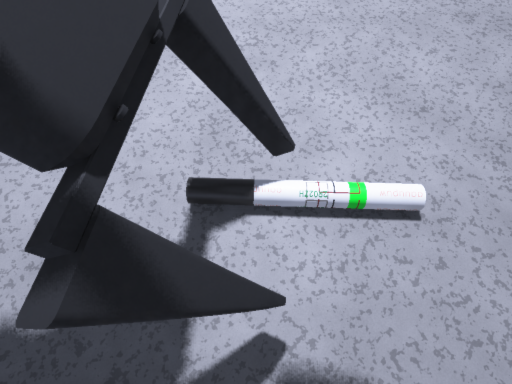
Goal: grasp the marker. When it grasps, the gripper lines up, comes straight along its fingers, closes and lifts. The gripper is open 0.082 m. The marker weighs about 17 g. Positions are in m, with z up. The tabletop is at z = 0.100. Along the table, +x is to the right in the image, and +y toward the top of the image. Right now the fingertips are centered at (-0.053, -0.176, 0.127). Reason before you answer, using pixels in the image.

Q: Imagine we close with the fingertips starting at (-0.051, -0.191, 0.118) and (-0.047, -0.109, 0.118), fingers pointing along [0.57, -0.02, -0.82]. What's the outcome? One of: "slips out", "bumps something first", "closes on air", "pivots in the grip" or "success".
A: Open fingertips: (284, 250) and (283, 131)
Their height above the table: 0.018 m
Way in: clear.
The fingers overlap it by 0.003 m from their tips.
They meet a corner or a slope.
That's too steep for friction to hold.
Answer: slips out
